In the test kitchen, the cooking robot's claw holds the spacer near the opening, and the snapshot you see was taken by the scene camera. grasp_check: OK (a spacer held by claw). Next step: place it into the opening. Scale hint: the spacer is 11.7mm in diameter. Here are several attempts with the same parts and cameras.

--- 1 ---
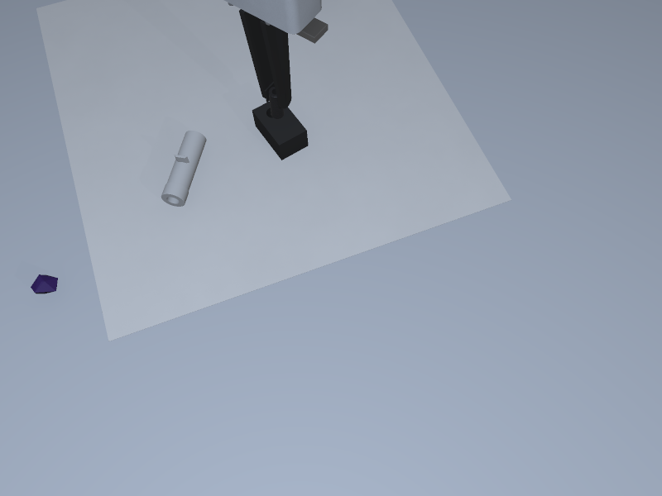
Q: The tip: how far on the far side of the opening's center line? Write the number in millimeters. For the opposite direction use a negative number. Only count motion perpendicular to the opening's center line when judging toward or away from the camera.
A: -2.5
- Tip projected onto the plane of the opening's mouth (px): [277, 113]

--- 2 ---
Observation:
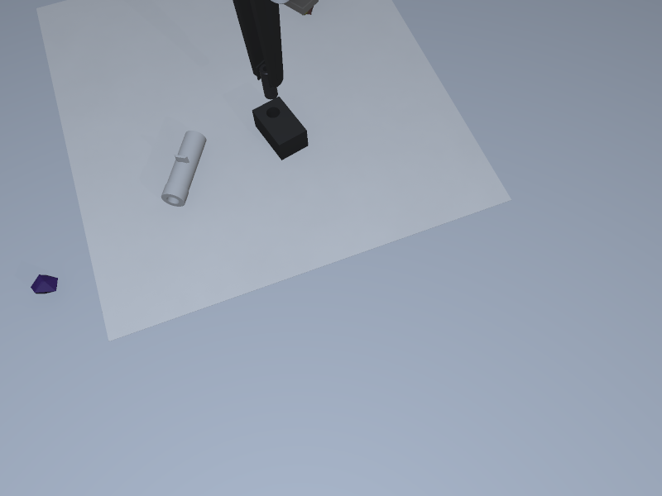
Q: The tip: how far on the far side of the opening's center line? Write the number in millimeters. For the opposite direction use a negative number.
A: -2.3
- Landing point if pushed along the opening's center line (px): [274, 114]
